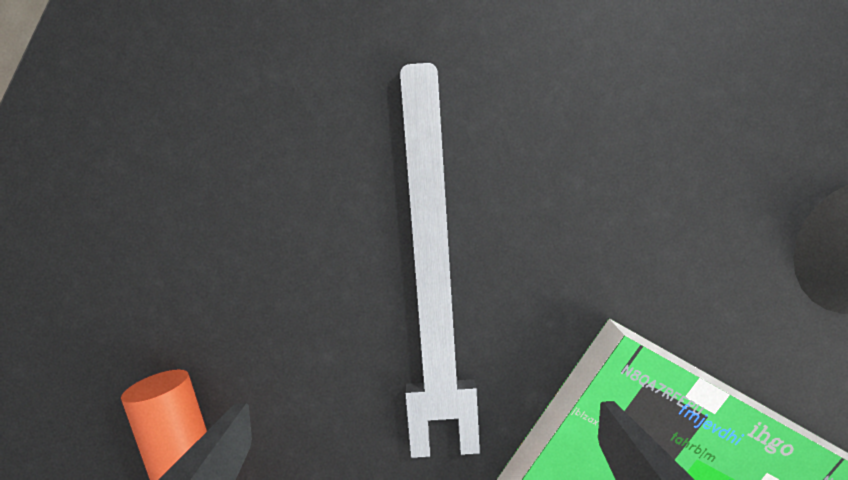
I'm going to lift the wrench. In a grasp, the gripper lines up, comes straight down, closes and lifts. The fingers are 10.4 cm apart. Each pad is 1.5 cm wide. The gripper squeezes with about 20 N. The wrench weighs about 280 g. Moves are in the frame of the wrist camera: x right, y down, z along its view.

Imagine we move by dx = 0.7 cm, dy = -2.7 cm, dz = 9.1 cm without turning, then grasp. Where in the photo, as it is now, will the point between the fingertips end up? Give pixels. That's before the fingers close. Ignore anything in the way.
(439, 297)

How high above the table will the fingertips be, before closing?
1.7 cm

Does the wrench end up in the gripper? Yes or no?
No

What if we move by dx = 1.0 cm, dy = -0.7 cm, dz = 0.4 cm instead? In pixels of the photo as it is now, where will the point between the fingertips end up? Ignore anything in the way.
(458, 394)

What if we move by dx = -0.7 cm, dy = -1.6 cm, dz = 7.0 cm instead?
(407, 328)
